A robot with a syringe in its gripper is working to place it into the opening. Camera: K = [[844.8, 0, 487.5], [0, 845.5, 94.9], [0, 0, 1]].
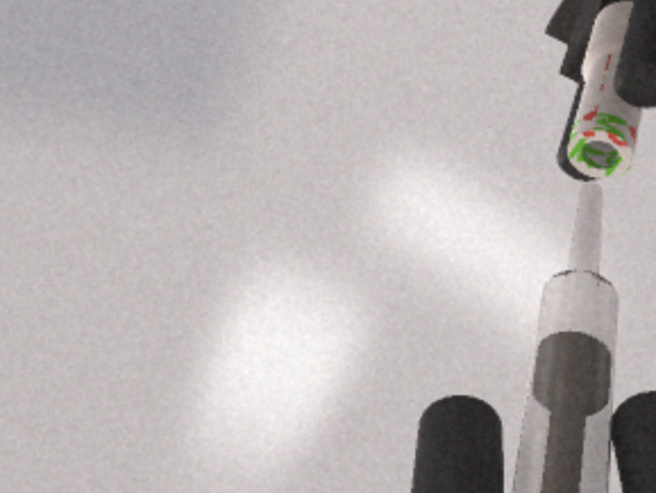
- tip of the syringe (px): [591, 191]
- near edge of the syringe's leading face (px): [593, 182]
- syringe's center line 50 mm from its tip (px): [564, 447]
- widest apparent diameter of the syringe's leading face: 24 px
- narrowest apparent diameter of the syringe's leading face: 18 px
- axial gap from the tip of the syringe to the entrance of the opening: 8.1 mm
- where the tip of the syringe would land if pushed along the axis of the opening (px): [598, 160]
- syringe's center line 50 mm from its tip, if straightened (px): [527, 463]

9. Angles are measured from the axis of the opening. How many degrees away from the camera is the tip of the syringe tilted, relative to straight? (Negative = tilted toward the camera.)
7°

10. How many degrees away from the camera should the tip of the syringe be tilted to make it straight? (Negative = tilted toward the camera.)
-7°

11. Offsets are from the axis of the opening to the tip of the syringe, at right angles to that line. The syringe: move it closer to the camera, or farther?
Closer

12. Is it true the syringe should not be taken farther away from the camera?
Yes

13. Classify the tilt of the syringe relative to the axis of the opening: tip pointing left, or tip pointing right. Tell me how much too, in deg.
left, 5°
